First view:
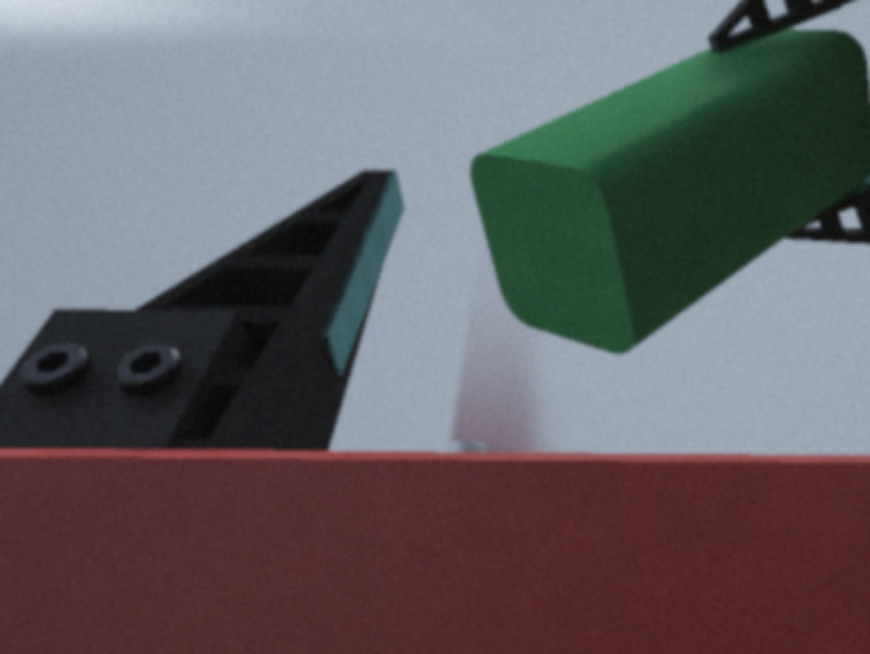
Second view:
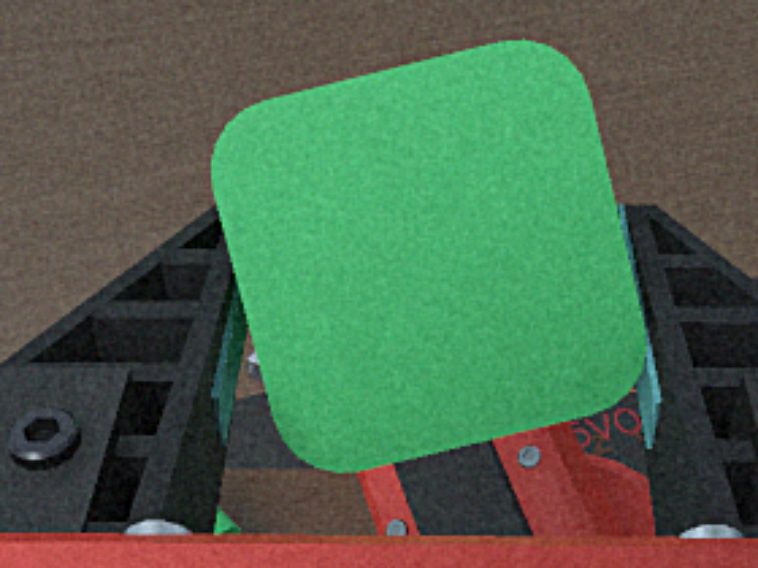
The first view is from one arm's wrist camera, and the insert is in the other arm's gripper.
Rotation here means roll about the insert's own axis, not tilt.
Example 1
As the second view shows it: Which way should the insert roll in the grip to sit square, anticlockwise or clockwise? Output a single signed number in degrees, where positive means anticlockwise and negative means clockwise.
-14
